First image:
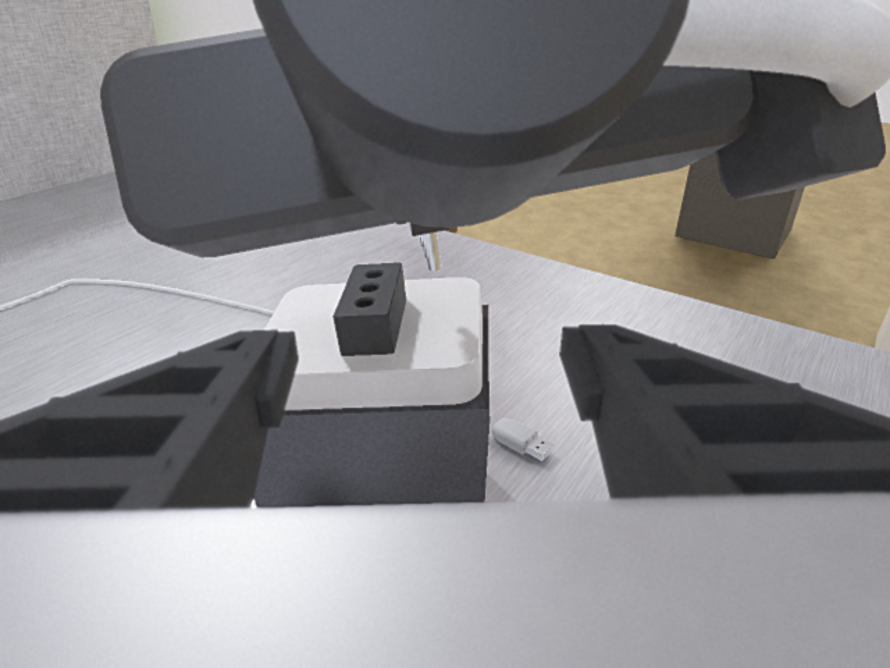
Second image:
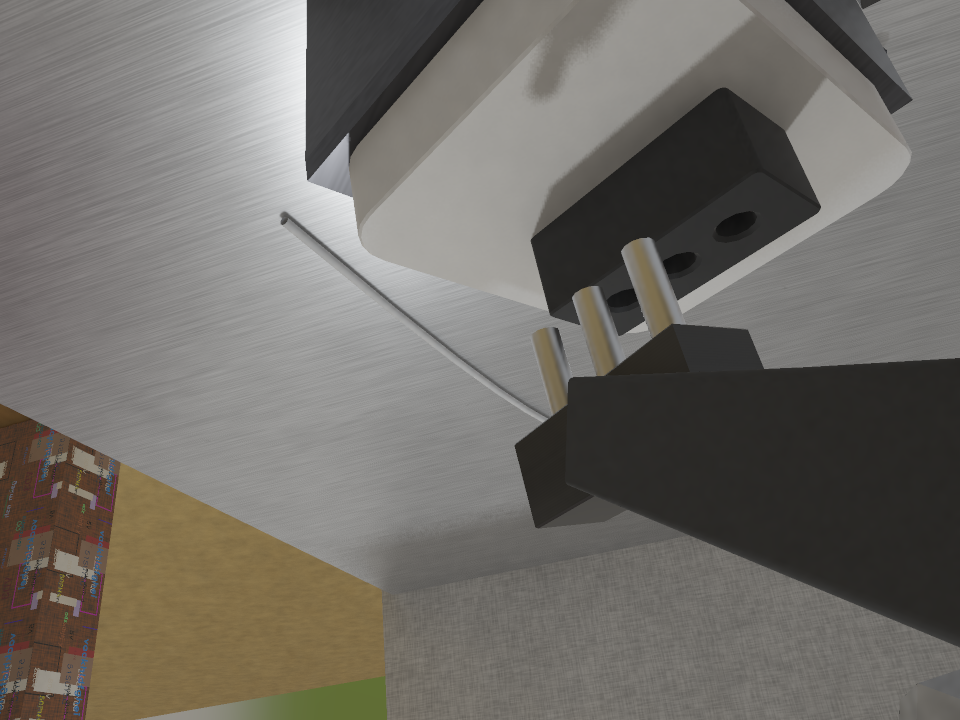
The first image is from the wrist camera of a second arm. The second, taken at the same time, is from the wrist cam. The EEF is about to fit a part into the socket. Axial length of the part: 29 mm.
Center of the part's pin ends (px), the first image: (430, 255)
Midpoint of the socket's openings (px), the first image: (369, 287)
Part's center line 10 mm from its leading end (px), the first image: (426, 230)
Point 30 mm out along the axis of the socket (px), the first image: (357, 213)
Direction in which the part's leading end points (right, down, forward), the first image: [0.14, 0.85, 0.51]
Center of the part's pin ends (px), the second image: (587, 294)
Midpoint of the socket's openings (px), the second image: (678, 266)
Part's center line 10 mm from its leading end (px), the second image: (607, 354)
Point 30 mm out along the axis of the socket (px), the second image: (735, 425)
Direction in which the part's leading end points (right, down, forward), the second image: [-0.22, -0.88, 0.41]
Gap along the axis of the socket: 10.8 mm
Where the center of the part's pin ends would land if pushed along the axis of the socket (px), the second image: (570, 235)
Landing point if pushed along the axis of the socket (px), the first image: (433, 280)
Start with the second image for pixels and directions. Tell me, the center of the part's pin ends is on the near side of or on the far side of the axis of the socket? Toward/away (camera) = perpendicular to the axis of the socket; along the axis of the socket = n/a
Near side
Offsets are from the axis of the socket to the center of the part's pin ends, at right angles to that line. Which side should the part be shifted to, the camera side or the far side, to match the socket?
The far side, 19.9 mm.
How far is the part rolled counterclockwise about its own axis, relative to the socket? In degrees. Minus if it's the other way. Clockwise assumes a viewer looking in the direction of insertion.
12.5
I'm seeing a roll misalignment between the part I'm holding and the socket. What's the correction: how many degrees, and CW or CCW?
12.5° CW
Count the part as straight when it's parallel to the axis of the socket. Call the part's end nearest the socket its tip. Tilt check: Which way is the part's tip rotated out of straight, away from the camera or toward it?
The tip is rotated 2.6° toward the camera.
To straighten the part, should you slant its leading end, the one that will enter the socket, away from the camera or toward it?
away
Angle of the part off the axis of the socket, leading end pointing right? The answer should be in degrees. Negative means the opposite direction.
-1.4
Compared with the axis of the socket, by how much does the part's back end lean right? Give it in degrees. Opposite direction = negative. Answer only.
1.4
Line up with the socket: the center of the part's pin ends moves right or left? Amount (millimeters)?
Right, 14.7 mm
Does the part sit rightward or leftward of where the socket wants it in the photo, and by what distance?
Leftward, 14.7 mm
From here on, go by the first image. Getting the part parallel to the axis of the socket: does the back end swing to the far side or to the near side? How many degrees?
Near side, 0.6°
